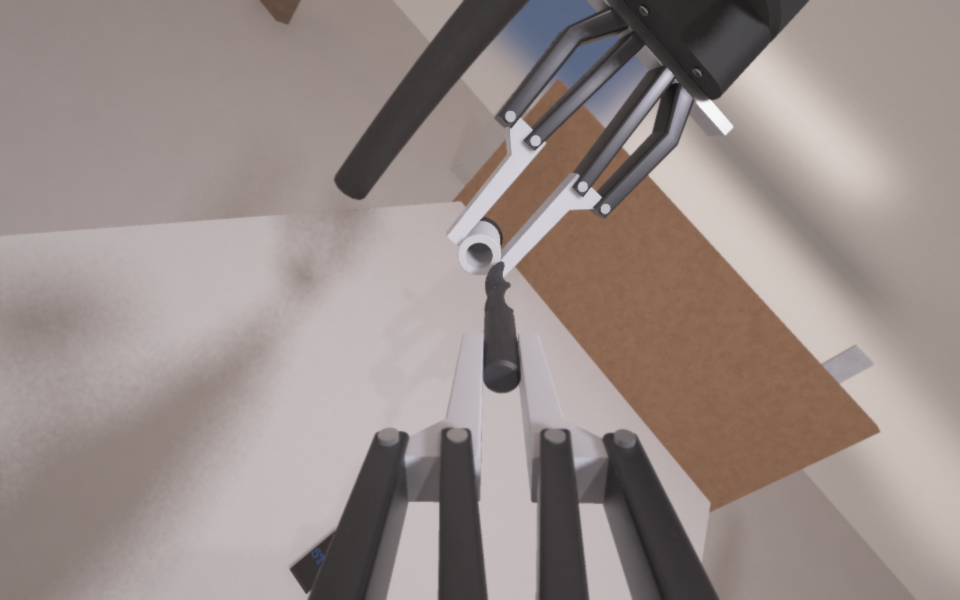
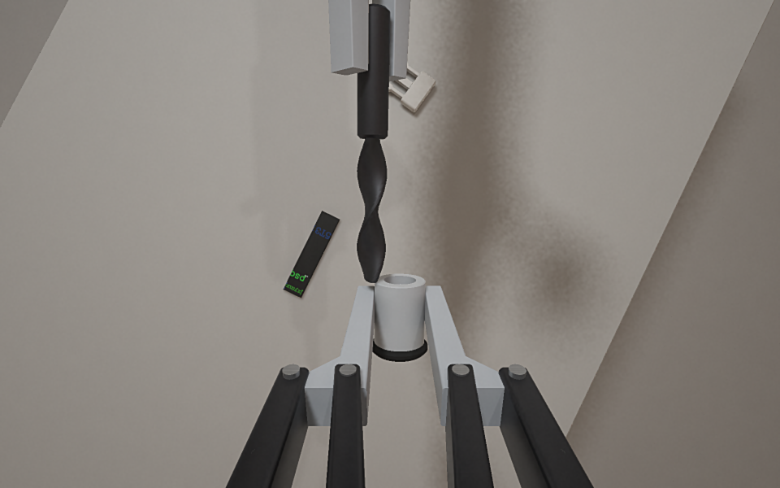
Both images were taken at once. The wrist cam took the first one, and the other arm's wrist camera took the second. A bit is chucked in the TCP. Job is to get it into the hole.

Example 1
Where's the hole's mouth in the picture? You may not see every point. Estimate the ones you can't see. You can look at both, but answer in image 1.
[479, 255]

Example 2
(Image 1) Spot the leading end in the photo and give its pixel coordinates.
[497, 271]

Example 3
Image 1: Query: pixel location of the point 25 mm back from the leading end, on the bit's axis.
[498, 290]

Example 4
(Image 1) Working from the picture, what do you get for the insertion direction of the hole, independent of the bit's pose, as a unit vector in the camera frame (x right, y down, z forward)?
[0.02, -0.39, 0.92]

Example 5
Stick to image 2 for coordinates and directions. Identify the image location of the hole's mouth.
[399, 279]

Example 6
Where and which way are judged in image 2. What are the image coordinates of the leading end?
[370, 279]

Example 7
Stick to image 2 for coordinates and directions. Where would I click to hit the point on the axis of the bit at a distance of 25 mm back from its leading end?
[371, 214]

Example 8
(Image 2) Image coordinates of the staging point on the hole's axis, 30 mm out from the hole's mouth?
[401, 202]

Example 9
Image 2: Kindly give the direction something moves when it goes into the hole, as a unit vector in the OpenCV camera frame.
[-0.01, 0.98, 0.18]

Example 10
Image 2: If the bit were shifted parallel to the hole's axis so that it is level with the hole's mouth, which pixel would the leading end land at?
[370, 279]

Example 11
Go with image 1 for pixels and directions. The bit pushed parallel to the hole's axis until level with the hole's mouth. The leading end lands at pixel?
[497, 271]

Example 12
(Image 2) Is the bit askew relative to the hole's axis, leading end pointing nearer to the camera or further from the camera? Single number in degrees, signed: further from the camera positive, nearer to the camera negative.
1

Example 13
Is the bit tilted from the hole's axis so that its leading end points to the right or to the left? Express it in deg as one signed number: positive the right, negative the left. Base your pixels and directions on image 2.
-1

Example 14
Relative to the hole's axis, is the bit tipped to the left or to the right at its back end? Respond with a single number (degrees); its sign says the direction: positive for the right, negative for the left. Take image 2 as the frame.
1

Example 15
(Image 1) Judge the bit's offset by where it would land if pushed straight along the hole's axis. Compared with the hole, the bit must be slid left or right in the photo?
Left

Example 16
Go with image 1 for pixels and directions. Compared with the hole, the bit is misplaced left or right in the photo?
Right
